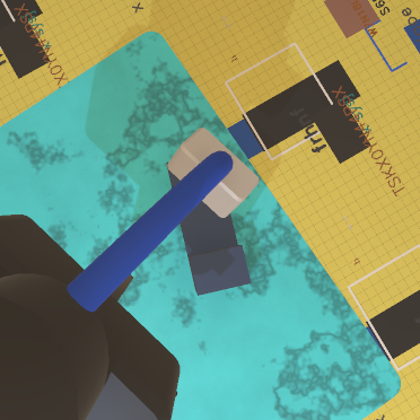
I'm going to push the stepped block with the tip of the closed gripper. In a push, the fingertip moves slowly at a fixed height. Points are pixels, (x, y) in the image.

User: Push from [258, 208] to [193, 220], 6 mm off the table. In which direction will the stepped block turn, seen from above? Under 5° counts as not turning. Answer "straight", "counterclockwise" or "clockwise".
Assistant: counterclockwise
